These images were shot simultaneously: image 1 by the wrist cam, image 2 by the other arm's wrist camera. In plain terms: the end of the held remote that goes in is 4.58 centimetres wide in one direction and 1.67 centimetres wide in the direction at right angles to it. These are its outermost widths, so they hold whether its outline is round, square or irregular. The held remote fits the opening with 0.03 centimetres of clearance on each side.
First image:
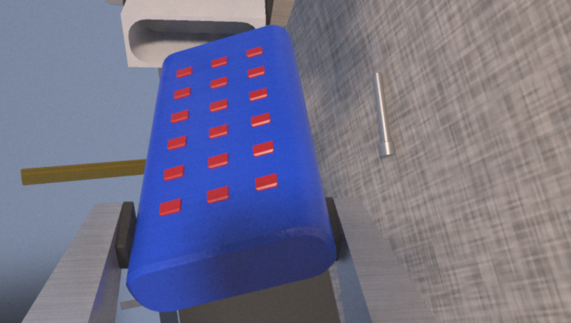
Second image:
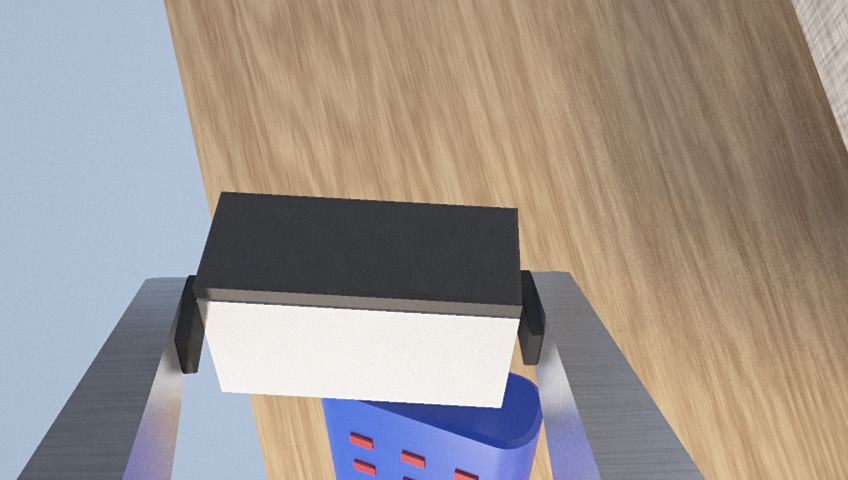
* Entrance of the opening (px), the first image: [195, 43]
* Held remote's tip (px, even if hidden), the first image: [228, 58]
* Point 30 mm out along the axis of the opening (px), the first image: [188, 88]
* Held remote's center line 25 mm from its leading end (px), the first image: [228, 98]
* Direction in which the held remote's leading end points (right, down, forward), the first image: [-0.09, -0.64, 0.76]
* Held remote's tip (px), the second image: [428, 380]
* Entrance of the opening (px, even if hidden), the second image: [366, 351]
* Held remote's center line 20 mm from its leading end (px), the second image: [428, 430]
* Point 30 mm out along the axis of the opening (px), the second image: [368, 430]
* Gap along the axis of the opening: 9.8 mm
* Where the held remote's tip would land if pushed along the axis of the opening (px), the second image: [430, 352]
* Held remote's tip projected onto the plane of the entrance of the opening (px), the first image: [228, 45]
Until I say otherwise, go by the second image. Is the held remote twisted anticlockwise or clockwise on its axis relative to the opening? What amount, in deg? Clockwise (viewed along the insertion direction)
Anticlockwise, 18 deg
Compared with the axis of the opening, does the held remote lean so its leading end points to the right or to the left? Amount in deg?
Left, 2 deg
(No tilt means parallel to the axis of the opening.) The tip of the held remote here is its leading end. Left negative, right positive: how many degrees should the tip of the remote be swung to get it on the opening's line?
2°
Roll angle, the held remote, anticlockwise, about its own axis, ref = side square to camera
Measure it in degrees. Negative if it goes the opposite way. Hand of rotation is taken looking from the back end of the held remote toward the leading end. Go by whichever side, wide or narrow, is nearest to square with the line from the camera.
20
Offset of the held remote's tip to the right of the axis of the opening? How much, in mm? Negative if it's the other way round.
11.9
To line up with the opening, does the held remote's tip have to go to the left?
Yes
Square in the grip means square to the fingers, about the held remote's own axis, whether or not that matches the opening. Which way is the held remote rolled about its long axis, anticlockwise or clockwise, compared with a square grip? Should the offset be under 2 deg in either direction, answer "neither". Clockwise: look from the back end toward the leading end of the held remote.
Anticlockwise
